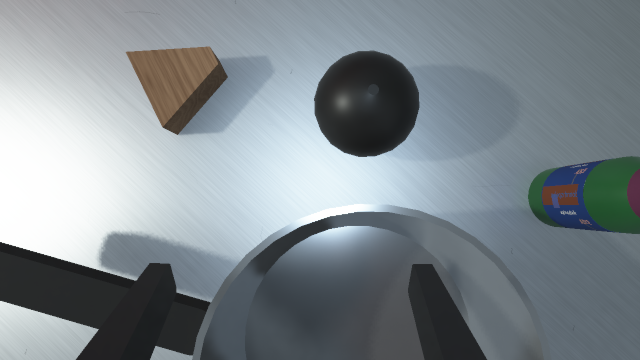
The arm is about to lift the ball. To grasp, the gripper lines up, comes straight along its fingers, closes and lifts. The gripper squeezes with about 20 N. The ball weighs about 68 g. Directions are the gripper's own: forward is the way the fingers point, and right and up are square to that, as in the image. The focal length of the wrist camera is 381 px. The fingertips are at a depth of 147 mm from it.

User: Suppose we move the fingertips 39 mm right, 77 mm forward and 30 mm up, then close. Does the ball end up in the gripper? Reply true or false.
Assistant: false

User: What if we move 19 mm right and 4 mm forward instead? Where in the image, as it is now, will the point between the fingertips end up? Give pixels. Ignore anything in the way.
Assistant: (341, 269)

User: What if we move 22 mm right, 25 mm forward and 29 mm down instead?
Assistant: (342, 282)

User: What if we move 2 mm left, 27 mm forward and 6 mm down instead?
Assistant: (291, 241)

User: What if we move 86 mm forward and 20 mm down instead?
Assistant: (301, 195)
